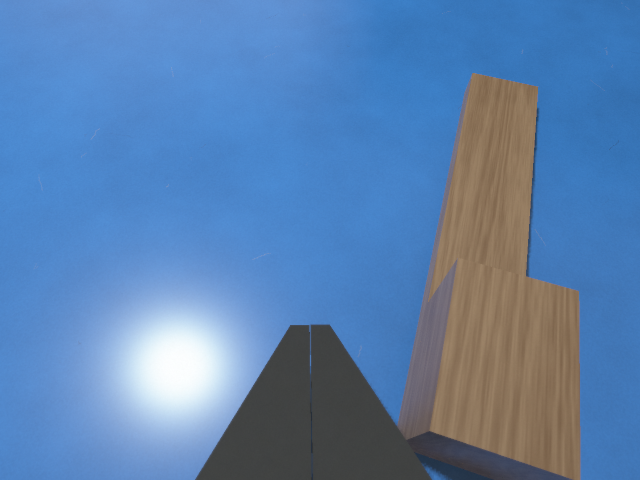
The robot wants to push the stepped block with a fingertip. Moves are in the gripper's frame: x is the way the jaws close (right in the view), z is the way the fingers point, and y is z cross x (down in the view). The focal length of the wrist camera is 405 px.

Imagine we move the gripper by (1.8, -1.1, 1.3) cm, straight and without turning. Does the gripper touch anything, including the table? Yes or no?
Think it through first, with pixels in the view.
Path of the gripper's tip: (310, 345) to (363, 291)
Height above the table: 1.5 cm to 1.5 cm
After 1.3 cm, a finger hits the stepped block at (430, 430).
Answer: Yes

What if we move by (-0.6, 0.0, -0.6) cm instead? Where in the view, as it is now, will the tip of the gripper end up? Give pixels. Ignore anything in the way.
(289, 358)

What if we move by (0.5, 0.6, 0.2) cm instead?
(325, 357)

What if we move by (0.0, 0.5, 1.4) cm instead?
(310, 332)
